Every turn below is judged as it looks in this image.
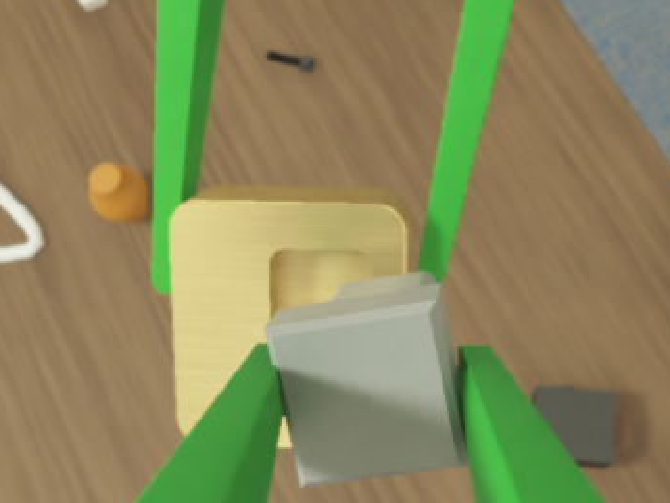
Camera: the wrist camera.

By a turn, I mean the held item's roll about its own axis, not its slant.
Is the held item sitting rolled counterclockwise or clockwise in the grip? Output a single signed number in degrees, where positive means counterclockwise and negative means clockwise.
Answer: 12
